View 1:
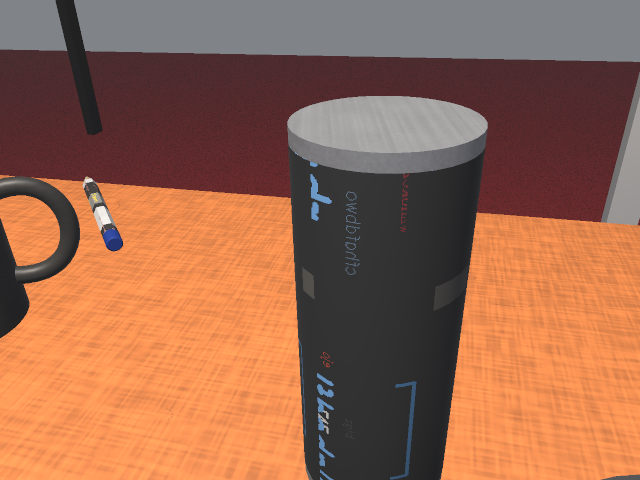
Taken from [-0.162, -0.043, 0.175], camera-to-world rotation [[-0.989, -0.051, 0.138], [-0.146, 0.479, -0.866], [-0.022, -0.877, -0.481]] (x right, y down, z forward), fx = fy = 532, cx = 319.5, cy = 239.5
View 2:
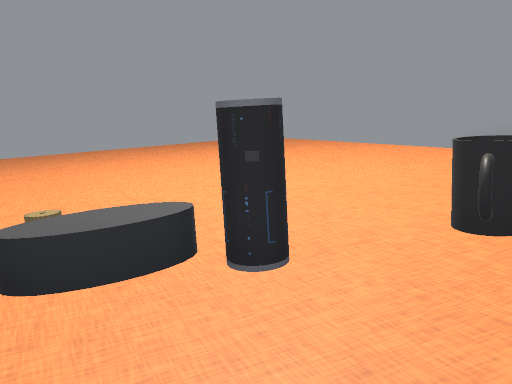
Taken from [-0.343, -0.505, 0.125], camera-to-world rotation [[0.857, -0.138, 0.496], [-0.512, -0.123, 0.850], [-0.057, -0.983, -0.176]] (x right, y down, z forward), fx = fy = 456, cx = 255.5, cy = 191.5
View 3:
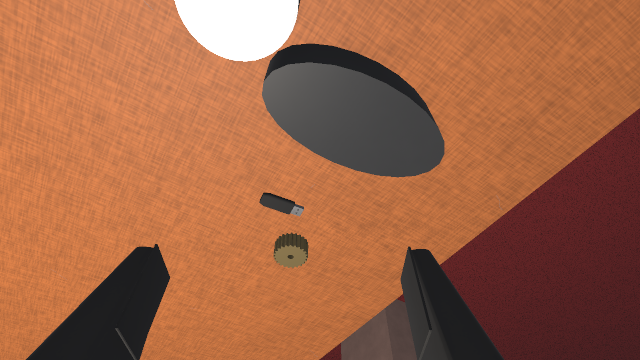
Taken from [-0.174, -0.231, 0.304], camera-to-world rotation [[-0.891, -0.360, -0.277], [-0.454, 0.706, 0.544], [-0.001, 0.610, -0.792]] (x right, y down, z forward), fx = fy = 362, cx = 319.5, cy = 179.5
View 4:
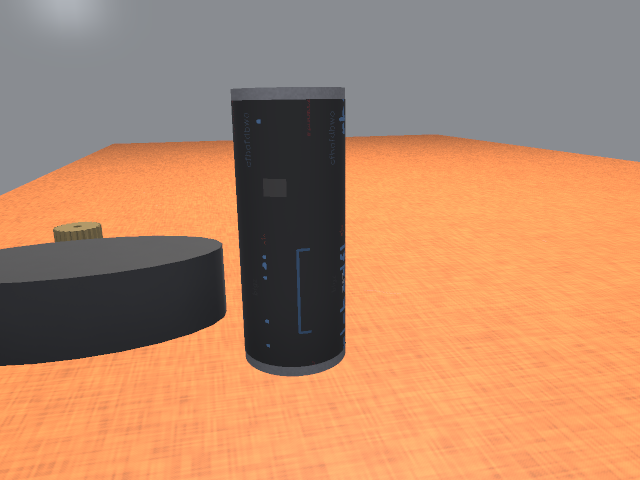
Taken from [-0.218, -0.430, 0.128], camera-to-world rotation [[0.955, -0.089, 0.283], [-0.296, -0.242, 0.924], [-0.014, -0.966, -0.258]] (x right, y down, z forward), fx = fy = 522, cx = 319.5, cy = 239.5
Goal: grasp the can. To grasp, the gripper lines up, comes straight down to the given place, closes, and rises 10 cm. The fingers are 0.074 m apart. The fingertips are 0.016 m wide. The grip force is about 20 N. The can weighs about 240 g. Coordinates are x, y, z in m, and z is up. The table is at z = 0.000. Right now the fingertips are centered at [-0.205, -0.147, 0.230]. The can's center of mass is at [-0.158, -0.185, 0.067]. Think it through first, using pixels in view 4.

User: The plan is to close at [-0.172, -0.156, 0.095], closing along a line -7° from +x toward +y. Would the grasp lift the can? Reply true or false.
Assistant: Open fingertips: [178, 169] and [319, 164]
Their height above the table: 0.095 m
Way in: a finger hits the can at [322, 87].
Answer: false
